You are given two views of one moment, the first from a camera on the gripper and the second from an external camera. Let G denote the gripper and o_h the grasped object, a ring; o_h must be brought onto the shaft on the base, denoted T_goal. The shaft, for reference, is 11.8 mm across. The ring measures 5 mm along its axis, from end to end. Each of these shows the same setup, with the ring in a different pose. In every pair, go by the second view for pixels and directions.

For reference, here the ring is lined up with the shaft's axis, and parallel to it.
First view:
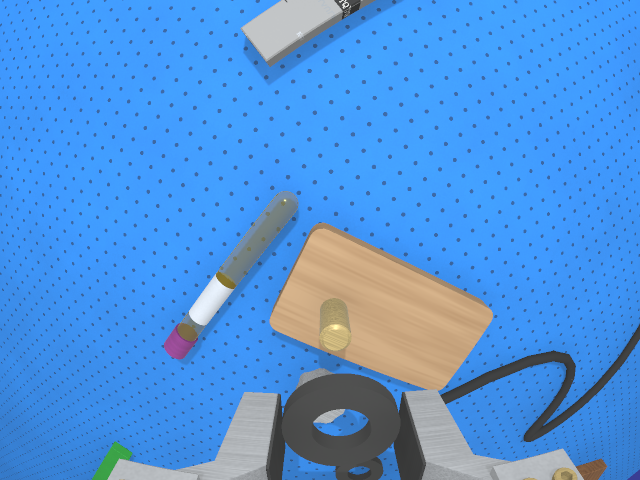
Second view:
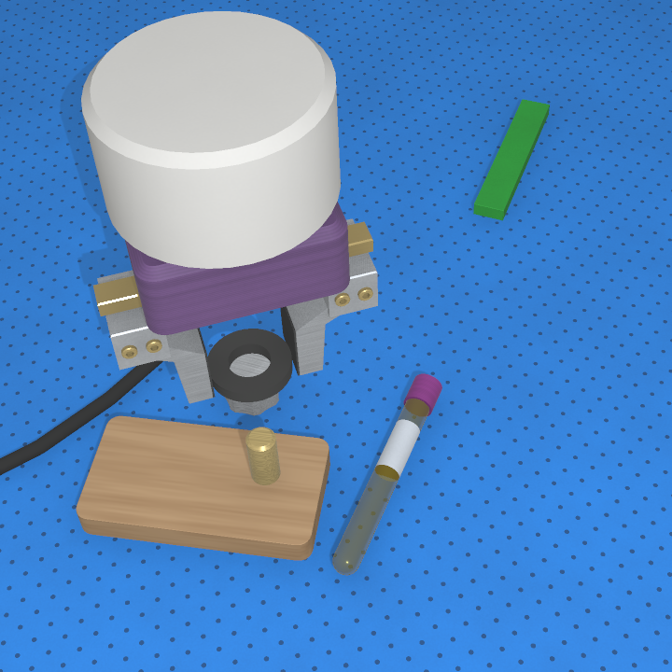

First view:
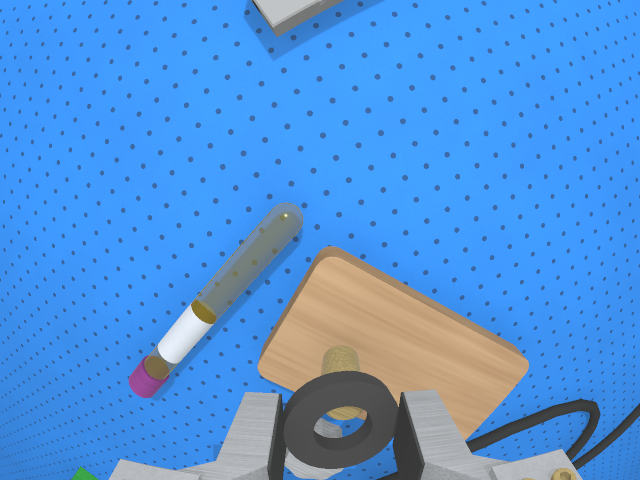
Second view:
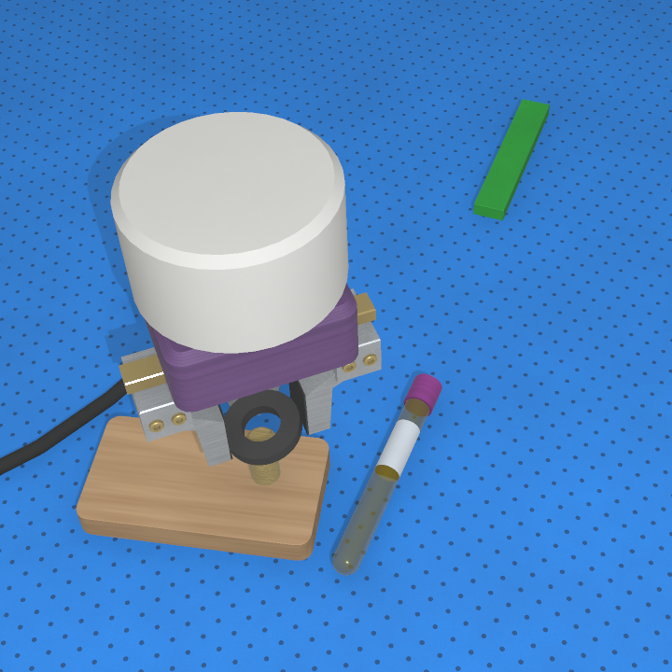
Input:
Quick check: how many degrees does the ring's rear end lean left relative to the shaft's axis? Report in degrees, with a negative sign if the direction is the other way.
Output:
8.7
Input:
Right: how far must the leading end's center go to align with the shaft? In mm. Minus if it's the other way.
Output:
-2
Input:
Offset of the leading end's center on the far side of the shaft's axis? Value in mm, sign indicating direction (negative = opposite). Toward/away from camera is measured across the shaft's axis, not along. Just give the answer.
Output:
0
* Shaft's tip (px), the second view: (260, 437)
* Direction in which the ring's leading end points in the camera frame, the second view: [0.17, 0.55, 0.82]

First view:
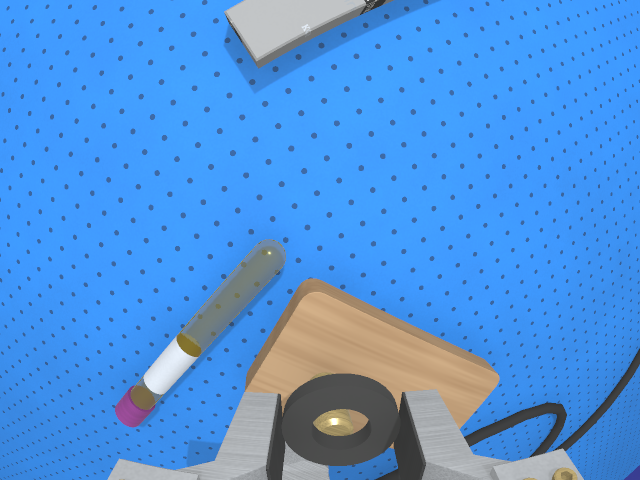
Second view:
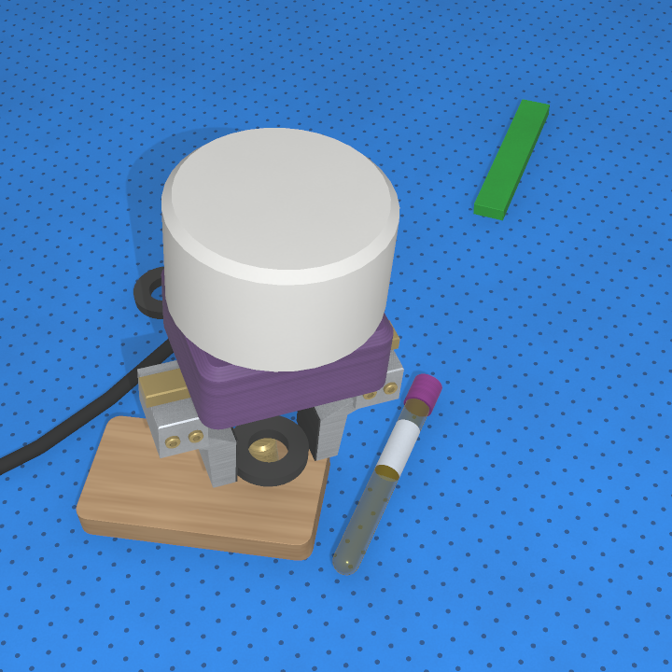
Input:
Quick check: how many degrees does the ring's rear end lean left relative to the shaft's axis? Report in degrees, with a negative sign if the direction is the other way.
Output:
-6.8
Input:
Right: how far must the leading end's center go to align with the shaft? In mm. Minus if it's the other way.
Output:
-2
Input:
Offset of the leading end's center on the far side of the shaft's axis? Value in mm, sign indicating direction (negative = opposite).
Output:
-12
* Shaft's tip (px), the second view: (260, 437)
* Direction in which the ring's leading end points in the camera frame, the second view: [-0.08, 0.68, 0.73]

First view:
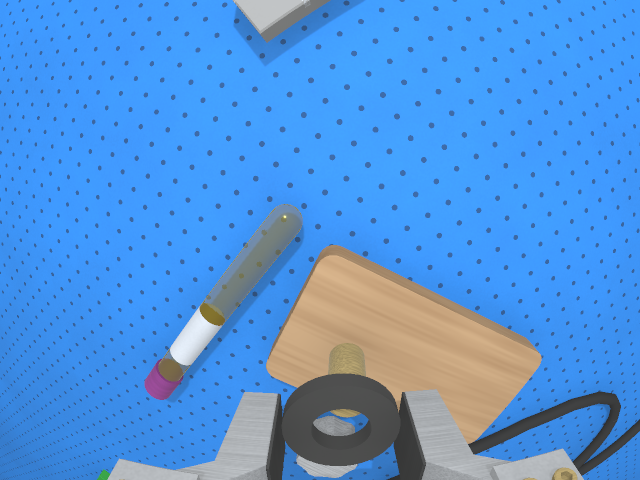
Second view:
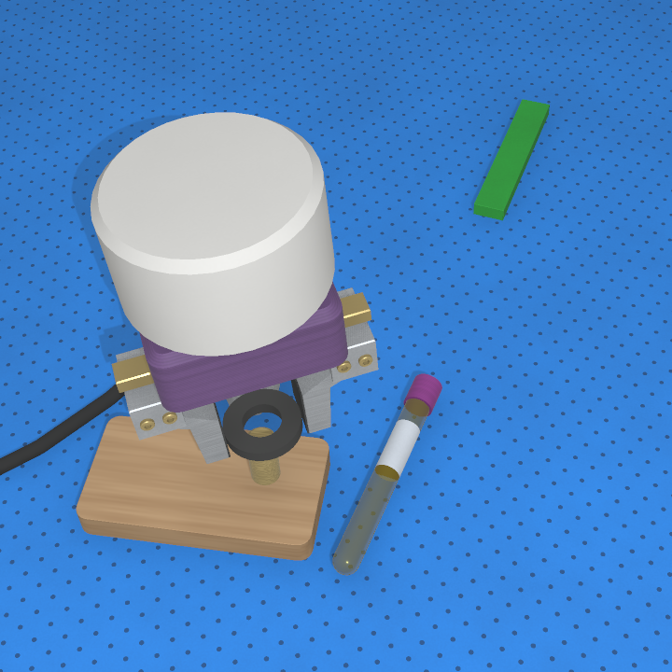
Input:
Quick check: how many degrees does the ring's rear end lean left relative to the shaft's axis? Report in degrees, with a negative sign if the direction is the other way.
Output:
3.2
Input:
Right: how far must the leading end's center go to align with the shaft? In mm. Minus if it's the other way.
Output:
-2
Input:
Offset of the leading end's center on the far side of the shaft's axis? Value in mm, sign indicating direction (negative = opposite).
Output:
0
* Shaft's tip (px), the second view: (260, 437)
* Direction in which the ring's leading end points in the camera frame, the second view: [0.09, 0.65, 0.76]

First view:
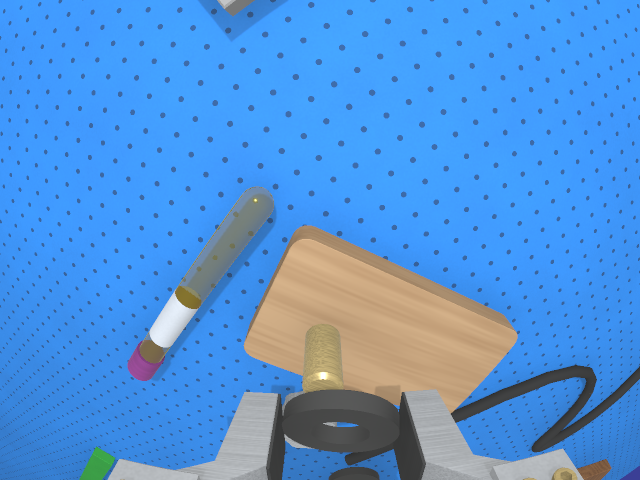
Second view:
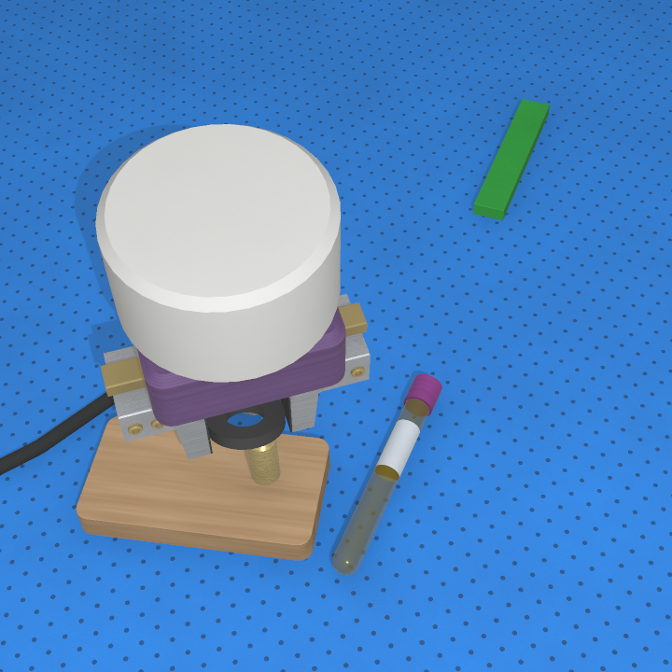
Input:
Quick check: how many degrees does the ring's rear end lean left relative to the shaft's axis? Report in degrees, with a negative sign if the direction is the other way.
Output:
-3.4
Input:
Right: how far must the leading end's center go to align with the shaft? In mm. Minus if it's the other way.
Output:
5
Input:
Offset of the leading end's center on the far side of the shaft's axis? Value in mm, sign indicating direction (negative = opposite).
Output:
0
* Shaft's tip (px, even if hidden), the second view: (260, 437)
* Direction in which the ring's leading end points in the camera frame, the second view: [0.02, 0.83, 0.56]

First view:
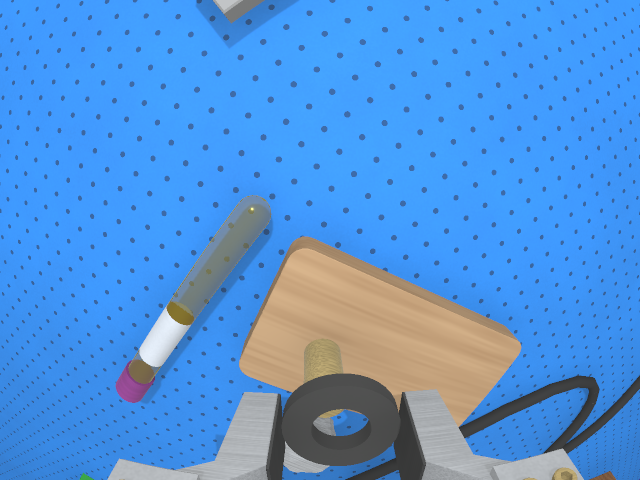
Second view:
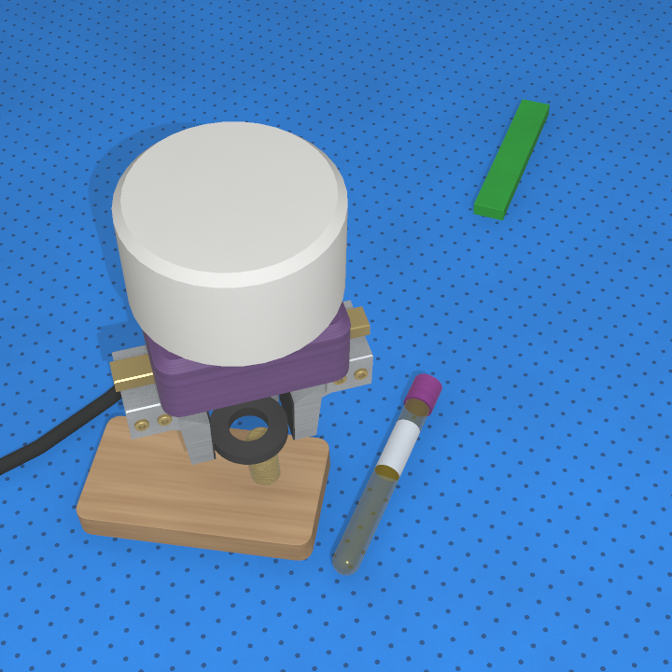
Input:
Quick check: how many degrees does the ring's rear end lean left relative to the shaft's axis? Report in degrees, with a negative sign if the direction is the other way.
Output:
-2.5
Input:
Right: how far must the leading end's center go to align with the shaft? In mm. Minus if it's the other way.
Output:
4
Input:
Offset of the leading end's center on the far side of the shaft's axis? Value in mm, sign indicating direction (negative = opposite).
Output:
2
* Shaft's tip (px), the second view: (260, 437)
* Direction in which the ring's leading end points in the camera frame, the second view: [-0.01, 0.63, 0.78]
